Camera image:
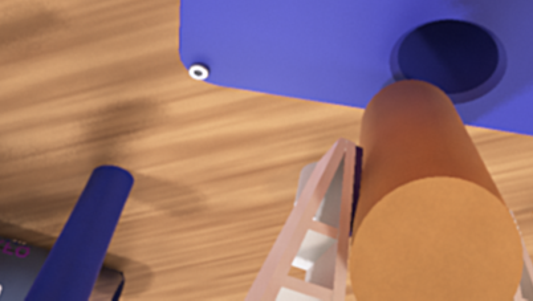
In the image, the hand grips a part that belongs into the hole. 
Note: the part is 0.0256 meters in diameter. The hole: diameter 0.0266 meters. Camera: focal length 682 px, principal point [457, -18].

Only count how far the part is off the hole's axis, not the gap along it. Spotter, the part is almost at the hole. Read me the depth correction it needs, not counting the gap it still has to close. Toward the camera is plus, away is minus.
+14 mm
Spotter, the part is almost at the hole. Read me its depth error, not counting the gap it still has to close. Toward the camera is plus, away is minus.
-14 mm
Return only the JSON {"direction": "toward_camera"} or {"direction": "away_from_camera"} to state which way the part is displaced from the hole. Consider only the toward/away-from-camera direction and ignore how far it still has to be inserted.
{"direction": "away_from_camera"}
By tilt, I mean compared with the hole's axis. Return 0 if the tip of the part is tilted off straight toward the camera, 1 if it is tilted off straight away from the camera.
1
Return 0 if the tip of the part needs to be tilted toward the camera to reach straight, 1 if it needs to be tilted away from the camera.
0
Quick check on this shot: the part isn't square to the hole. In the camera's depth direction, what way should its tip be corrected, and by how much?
Toward the camera, 34°
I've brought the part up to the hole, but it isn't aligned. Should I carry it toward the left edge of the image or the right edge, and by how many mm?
The right edge, 10 mm
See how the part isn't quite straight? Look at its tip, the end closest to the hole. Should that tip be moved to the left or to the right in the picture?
Right
